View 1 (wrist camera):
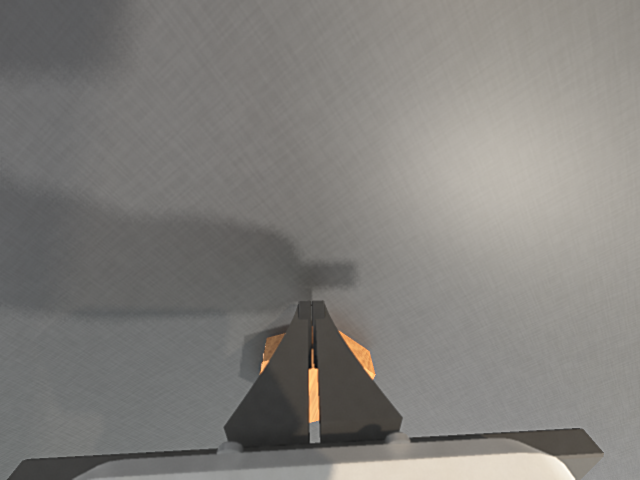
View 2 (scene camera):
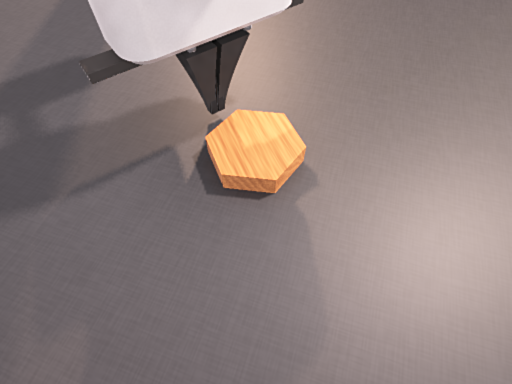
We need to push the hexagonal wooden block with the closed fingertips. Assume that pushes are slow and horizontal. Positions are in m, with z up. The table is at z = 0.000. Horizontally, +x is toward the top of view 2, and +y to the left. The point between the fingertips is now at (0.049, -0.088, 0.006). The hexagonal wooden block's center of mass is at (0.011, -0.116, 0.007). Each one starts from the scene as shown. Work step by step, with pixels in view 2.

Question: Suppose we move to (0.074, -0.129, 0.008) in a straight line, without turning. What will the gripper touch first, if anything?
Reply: Path of the gripper's tip: (216, 109) to (272, 83)
Height above the table: 0.006 m to 0.008 m
Nothing is in the way.
Answer: Nothing

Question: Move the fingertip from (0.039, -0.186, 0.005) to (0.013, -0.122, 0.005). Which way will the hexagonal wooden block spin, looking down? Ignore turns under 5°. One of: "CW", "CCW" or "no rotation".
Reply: Center of mass: (255, 149)
Path: (357, 119) to (265, 148)
Looking along the push, its line passes 0.001 m left of the center of mass.
That leaves almost no lever to turn it.
Answer: no rotation
